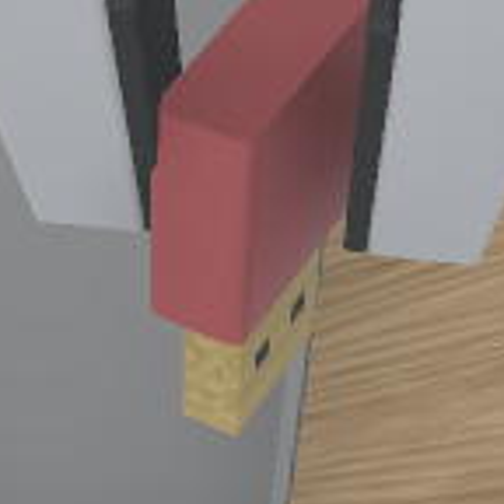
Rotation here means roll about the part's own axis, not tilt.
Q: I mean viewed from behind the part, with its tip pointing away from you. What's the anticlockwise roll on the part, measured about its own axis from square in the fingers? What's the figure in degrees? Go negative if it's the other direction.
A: -23
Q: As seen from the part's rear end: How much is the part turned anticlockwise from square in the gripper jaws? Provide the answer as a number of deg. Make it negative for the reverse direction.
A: -23
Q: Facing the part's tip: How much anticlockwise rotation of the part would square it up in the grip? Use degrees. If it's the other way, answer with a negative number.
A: -23
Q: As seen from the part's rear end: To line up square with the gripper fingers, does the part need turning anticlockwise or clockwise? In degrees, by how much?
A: 23° anticlockwise
